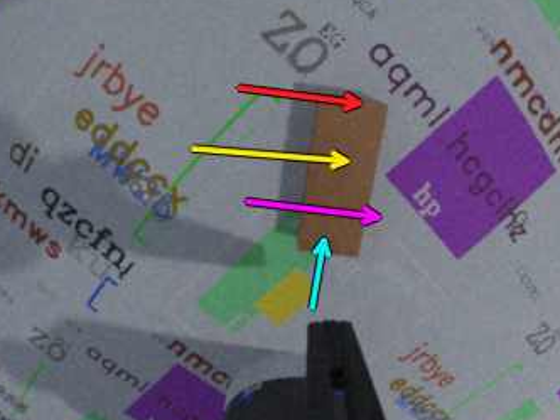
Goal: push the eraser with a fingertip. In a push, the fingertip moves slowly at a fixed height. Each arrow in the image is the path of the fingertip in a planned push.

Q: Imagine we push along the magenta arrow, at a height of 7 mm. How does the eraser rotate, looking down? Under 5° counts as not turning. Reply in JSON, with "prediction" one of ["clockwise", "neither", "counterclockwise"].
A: {"prediction": "counterclockwise"}
